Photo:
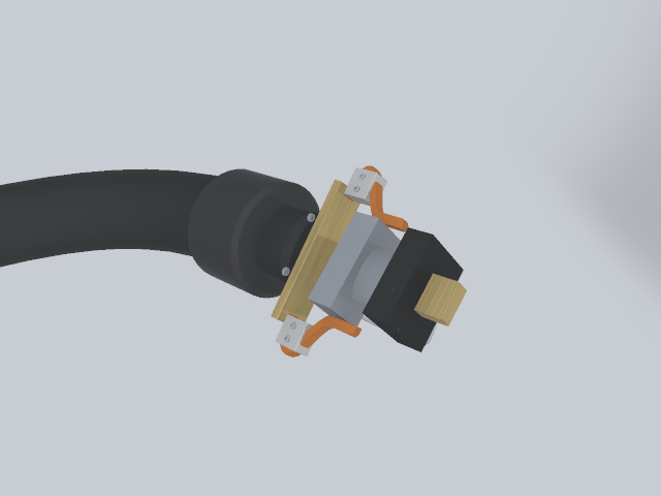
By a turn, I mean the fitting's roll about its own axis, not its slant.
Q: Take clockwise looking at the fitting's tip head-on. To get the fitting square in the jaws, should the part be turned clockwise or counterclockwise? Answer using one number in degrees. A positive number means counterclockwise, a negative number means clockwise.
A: 7
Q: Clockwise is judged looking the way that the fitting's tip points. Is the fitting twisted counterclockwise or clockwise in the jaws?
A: Counterclockwise
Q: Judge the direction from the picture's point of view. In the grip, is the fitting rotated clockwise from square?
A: Yes
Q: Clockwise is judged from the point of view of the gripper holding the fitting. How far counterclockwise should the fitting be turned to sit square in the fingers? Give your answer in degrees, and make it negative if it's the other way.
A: -7
